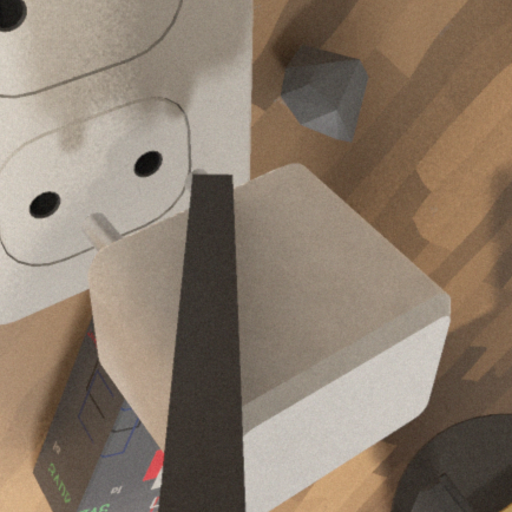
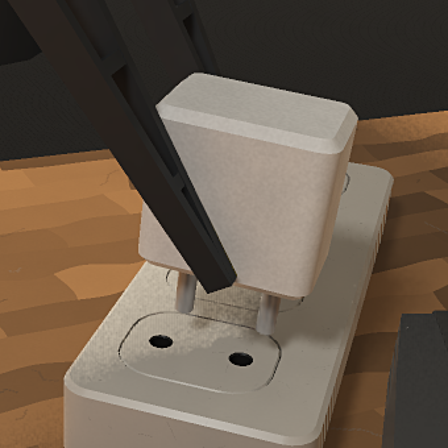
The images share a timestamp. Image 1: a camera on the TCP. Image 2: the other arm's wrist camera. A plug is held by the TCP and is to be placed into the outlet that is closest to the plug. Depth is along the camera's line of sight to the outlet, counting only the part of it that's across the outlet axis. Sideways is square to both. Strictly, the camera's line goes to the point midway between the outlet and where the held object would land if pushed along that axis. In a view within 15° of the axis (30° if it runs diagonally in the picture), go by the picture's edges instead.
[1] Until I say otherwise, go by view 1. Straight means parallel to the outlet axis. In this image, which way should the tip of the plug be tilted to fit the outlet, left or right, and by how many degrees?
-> Right, 2 degrees
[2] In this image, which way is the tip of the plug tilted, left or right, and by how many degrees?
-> Left, 2 degrees
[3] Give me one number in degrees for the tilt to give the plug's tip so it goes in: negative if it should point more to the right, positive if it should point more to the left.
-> -2°
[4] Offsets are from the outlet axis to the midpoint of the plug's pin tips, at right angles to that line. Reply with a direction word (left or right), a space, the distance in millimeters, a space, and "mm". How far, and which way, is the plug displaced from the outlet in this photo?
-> right 4.5 mm
